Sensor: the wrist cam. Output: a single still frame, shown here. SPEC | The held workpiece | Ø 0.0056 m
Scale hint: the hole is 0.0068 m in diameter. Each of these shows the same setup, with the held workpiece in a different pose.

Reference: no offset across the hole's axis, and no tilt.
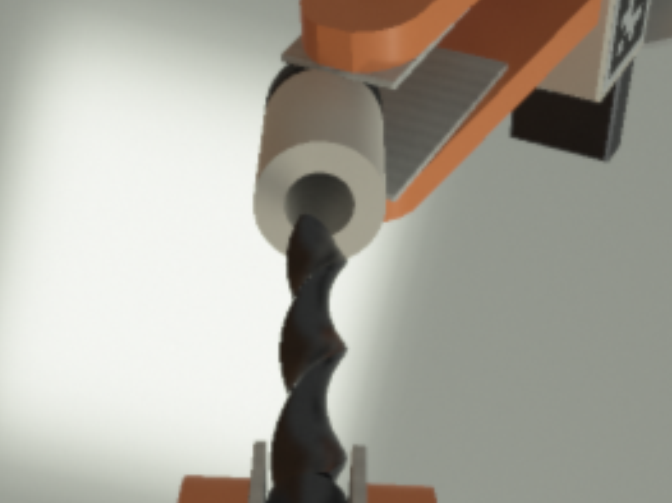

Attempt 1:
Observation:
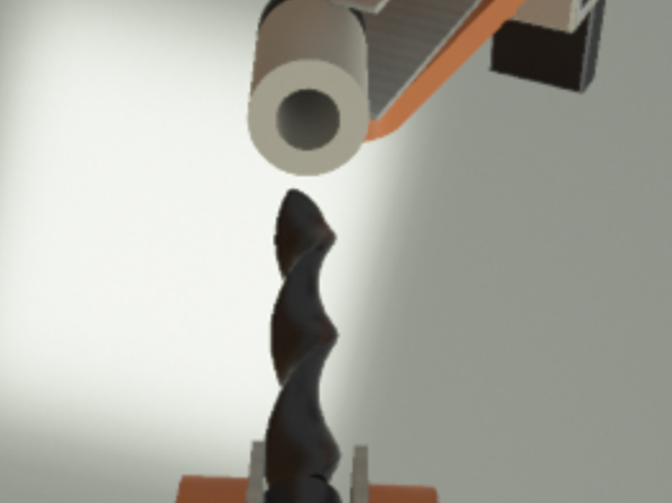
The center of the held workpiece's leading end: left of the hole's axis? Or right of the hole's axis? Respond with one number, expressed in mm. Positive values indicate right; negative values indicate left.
0

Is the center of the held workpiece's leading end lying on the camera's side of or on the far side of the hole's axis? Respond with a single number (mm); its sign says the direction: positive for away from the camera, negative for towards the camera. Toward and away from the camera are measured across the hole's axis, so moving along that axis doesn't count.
-2

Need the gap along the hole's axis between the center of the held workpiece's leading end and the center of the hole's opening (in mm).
22 mm

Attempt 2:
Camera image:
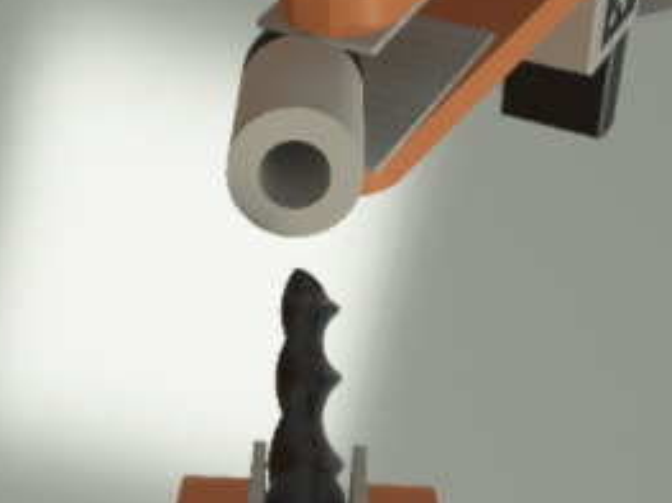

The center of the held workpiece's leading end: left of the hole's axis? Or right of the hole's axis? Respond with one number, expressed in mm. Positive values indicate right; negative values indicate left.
2

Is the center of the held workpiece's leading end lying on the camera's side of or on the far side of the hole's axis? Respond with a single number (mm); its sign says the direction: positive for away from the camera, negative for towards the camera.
10

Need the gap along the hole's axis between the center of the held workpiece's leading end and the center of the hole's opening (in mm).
4 mm

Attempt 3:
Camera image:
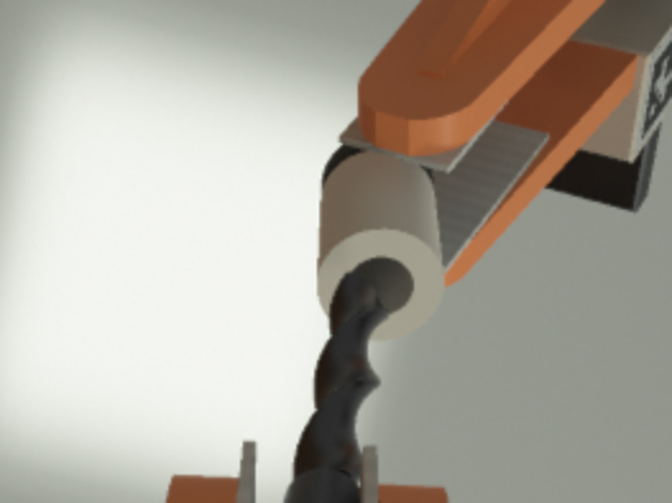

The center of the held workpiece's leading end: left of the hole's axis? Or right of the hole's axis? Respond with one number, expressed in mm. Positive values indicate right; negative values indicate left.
-2

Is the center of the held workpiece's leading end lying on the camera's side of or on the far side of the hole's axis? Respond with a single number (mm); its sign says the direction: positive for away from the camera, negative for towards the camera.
-3

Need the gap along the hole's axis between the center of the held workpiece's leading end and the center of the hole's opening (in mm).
7 mm

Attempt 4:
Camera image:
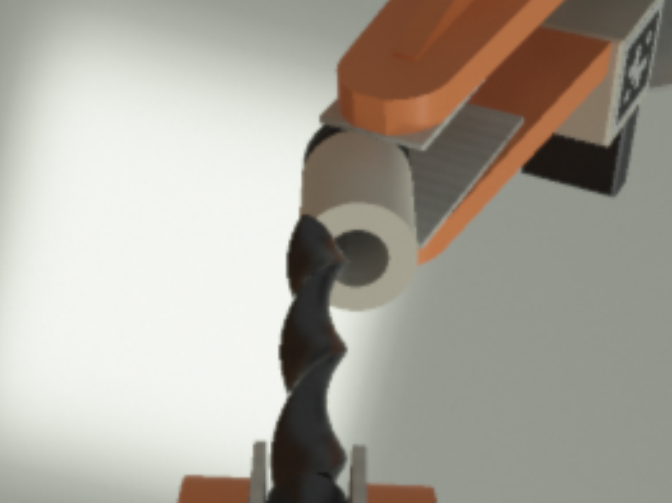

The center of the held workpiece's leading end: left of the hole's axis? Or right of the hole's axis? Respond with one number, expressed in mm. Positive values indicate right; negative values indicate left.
-4

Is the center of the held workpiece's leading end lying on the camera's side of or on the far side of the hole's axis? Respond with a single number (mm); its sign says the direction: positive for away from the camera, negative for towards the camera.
-10

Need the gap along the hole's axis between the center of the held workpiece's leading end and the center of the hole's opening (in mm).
14 mm

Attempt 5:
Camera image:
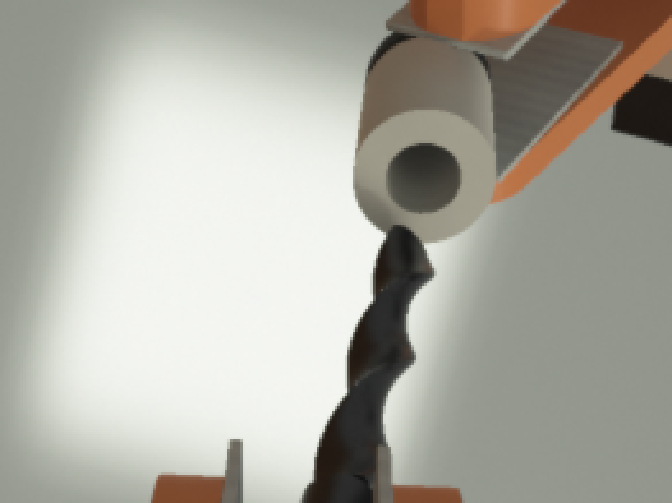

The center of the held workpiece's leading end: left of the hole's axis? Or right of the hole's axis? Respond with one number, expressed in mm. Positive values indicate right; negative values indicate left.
-1

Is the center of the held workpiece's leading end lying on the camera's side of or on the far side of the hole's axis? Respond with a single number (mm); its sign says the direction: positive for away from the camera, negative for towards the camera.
6

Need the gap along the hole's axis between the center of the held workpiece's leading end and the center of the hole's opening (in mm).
2 mm

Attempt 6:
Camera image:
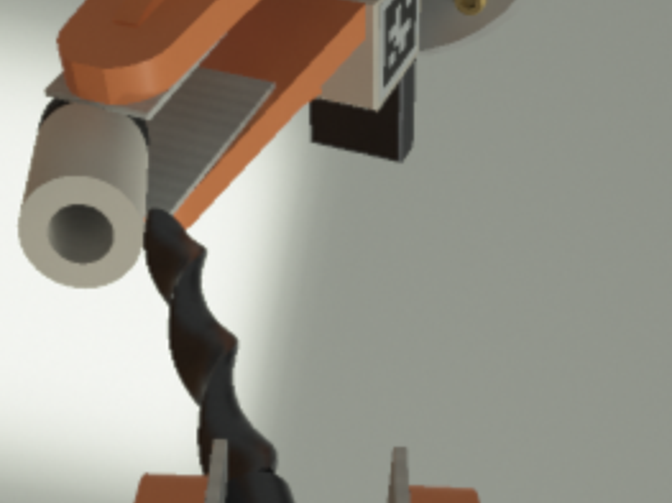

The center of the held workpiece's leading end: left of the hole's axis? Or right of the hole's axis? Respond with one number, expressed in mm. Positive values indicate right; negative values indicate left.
8

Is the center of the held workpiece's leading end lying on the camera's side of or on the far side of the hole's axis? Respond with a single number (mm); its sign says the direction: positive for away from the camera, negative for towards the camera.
-8

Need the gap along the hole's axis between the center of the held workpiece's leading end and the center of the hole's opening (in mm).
12 mm

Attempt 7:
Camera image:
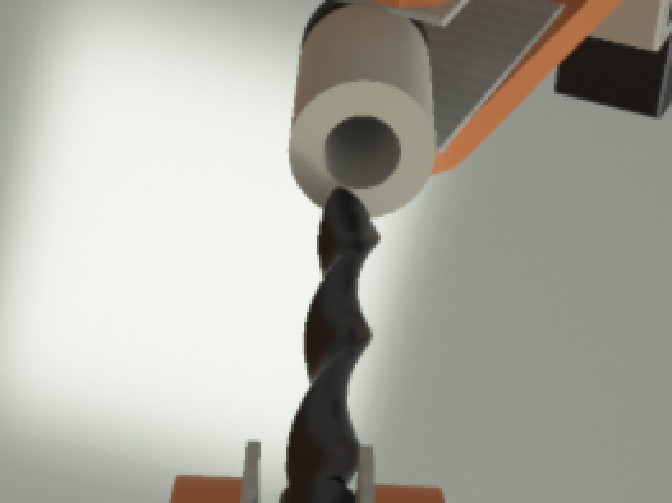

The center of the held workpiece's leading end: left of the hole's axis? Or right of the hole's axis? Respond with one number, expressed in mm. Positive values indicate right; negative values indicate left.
-1

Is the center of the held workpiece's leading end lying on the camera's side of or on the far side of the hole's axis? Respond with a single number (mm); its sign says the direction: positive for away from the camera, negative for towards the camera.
5

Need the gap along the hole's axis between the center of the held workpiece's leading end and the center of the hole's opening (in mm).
0 mm
